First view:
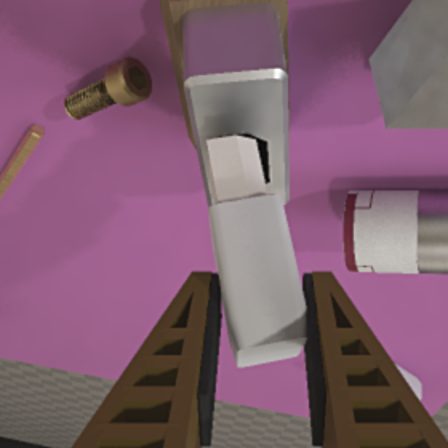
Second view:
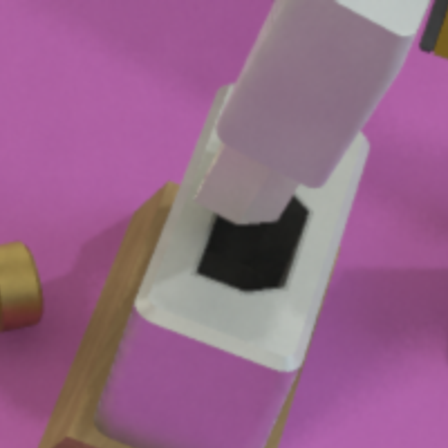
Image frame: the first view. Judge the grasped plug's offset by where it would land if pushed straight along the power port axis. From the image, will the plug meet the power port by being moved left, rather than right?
No
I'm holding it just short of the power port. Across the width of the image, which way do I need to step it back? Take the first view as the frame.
To the right.
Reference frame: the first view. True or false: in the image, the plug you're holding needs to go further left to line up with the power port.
False
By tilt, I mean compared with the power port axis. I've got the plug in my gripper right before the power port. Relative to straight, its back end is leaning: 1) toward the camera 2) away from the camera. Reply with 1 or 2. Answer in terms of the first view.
2
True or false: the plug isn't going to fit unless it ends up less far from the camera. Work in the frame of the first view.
False
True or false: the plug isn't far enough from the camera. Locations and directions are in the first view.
True
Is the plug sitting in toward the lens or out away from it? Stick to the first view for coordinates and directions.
in
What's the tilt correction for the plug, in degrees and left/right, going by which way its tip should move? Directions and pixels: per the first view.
6° right
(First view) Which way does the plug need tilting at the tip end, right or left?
Right
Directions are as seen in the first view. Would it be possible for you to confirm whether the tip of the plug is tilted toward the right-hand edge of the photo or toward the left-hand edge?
It is tilted toward the left-hand edge.
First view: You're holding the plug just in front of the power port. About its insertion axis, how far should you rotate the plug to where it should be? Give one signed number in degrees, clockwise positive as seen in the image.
-3°
